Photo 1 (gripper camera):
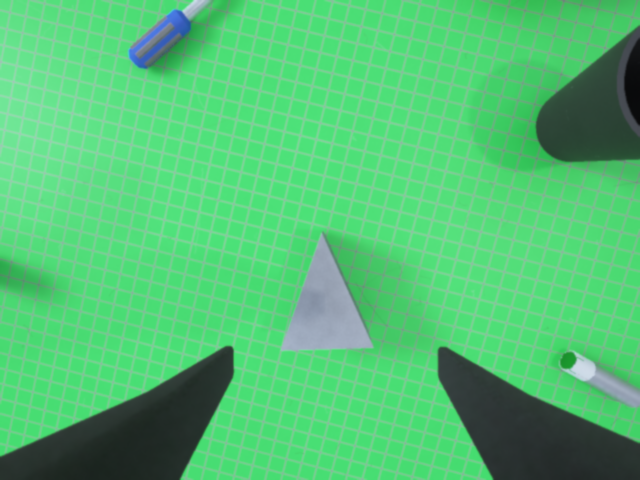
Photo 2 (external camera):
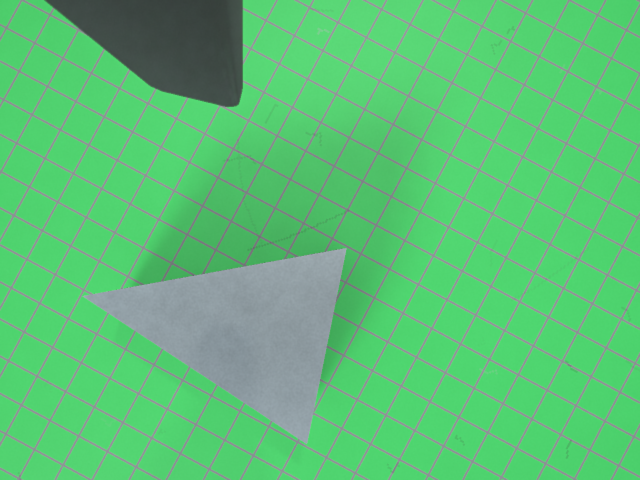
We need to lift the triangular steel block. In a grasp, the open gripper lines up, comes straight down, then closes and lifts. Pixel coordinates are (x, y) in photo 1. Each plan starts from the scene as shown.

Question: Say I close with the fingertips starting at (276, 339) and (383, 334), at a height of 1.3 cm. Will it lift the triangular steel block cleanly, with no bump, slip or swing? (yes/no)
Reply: yes

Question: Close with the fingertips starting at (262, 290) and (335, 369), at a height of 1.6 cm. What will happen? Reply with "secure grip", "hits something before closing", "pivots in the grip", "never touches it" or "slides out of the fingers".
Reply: slides out of the fingers

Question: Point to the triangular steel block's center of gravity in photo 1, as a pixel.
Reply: (325, 302)

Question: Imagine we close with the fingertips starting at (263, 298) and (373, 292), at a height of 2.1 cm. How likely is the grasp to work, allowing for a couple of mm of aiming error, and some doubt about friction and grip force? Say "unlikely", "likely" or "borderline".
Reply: borderline

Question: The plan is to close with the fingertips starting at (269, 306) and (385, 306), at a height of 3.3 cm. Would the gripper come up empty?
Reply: No.
